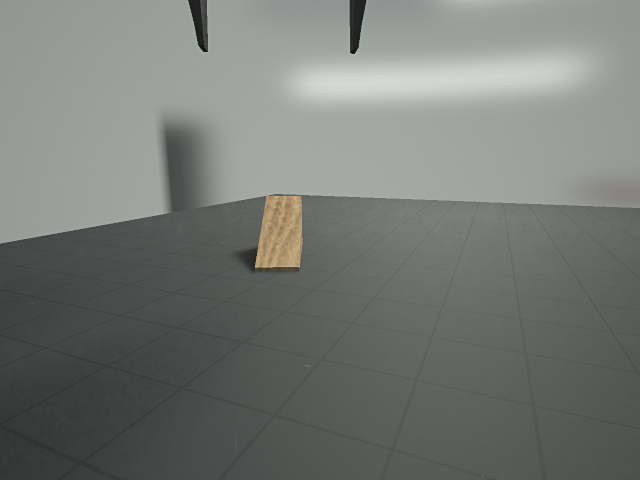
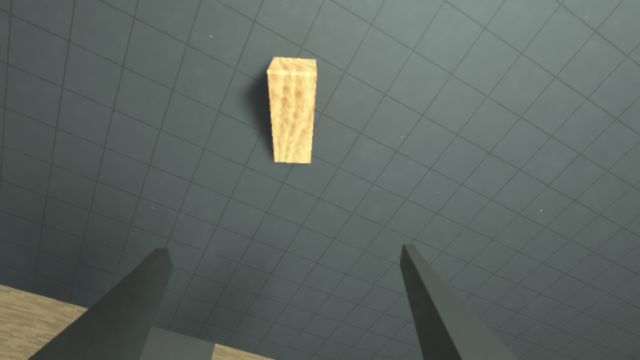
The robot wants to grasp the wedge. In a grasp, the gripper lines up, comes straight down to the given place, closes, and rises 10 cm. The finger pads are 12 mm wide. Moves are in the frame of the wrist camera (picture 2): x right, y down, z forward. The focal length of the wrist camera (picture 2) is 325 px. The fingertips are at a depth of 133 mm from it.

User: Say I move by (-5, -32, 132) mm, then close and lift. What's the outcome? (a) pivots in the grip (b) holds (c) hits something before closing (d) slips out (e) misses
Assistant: e

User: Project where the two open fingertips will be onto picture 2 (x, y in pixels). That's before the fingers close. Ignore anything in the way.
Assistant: (239, 179) and (355, 178)

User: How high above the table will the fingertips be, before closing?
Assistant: 11 mm

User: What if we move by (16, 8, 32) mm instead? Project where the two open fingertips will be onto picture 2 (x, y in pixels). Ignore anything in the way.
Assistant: (230, 257) and (416, 255)

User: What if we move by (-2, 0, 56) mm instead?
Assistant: (212, 234) and (374, 231)

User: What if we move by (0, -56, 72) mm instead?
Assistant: (223, 140) and (372, 140)

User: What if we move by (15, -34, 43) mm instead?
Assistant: (234, 174) and (409, 173)

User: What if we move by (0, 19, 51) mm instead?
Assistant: (211, 269) and (378, 267)

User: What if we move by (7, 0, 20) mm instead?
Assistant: (203, 246) and (404, 244)

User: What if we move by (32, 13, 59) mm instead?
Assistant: (272, 255) and (430, 253)

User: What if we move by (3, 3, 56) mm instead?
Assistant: (220, 239) and (381, 237)
